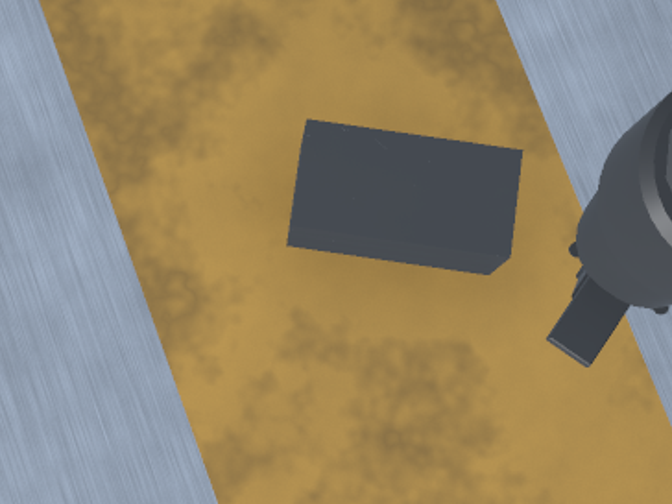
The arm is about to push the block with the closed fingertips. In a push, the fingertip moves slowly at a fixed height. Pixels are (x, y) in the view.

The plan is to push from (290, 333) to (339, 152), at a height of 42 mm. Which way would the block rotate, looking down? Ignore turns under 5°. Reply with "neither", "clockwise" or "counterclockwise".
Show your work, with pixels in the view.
In the view, it goes mostly up.
The center of mass is at (400, 199). Projected to the push's height, it's at (403, 193).
The push's line passes left of the center of mass.
Pushing up, left of the center of mass, turns it clockwise.
Answer: clockwise
